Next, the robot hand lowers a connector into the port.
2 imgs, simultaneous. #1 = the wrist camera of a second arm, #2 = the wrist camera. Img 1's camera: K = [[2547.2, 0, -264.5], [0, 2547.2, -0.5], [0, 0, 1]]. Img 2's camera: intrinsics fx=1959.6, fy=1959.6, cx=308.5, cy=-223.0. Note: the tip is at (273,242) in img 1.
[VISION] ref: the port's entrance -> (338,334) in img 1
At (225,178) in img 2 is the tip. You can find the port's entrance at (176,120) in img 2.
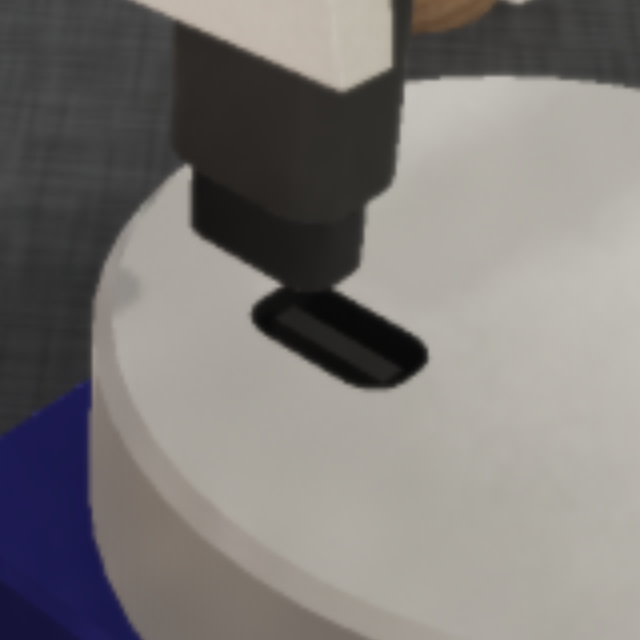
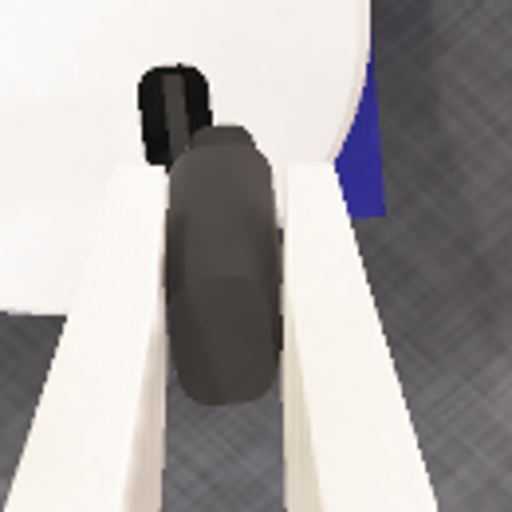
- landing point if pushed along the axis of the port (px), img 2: (225,135)
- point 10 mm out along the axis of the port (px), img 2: (173,166)
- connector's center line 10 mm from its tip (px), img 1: (283,118)
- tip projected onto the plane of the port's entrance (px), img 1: (267,351)
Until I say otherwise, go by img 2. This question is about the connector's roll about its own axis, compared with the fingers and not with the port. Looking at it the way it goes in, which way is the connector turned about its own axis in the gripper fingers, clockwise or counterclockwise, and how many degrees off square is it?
6° counterclockwise
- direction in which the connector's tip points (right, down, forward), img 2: [-0.03, -0.26, 0.96]
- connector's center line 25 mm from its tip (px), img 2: (223,313)
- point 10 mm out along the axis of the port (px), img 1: (347,217)
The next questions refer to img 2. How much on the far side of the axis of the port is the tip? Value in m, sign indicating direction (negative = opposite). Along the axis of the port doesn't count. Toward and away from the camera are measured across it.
0.001
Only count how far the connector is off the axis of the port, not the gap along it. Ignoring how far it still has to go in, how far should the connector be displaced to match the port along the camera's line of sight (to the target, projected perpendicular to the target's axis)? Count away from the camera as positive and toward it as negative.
-1 mm
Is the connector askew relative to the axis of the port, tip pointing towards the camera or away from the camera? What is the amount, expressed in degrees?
away, 1 degree
